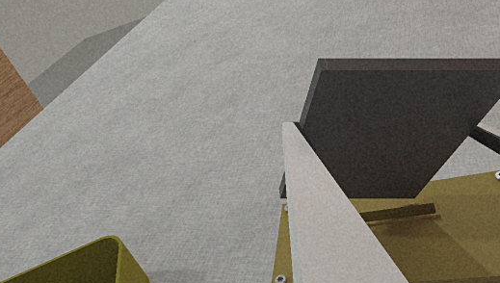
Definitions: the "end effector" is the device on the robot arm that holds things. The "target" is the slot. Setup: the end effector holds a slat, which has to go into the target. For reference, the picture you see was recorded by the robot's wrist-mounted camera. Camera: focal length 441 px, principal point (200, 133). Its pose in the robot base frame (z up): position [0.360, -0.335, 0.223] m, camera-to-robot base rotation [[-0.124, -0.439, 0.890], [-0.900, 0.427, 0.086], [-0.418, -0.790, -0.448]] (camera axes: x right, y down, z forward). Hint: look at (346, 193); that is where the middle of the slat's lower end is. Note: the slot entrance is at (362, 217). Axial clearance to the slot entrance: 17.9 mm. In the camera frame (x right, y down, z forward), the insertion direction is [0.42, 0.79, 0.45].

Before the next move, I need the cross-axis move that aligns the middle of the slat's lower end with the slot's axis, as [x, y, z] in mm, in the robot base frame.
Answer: [-1.8, -3.2, 0.0]
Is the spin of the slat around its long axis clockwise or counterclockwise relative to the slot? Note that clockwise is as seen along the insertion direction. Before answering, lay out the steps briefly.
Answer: Across its leading end, its midline runs from (279, 193) to (412, 193)
Matched to the slot, that would run from (279, 183) to (414, 204)
So it's rolled about 10° counterclockwise
So: counterclockwise
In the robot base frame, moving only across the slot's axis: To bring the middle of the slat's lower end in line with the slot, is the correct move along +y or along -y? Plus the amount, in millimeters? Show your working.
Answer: Move right ≈ 3.5 mm, along [-0.20, -0.98, 0.00]
Move farther from the camera ≈ -1.1 mm, along [0.98, -0.20, 0.00]
y: 3.5 × -0.98 + -1.1 × -0.2 = -3.2 mm
So: -y, 3.2 mm
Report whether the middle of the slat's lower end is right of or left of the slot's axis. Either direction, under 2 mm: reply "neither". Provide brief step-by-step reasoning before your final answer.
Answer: Leading end at (346, 193), slot at (362, 217)
Gap along the axis ≈ 17.9 mm
Pushed straight in, it lands at (354, 217)
Its miss has a component of 6.8 px left
Scale that way ≈ 1.93 px/mm
Offset = 6.8 / 1.93 = 3.5 mm
So: left
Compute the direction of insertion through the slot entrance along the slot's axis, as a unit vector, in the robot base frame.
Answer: [0.00, 0.00, -1.00]
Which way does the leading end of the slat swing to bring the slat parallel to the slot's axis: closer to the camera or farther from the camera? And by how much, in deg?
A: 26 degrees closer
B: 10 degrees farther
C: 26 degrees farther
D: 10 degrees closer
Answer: A
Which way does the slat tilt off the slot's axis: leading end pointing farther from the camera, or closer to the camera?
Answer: farther
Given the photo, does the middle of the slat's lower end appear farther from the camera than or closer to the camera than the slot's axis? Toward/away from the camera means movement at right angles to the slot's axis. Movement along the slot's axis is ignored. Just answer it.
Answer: farther
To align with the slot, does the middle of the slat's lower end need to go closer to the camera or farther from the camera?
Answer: closer
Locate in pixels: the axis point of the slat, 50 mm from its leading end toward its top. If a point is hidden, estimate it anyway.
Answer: (377, 139)
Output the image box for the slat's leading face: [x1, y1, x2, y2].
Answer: [278, 188, 414, 199]
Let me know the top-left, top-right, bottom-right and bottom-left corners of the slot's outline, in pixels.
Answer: (298, 221), (433, 202), (436, 213), (297, 230)
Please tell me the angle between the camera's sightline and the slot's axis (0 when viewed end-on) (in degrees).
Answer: 46 degrees
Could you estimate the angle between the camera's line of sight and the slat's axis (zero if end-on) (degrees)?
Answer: 33 degrees
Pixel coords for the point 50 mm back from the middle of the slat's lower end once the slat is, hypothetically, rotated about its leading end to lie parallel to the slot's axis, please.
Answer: (317, 116)
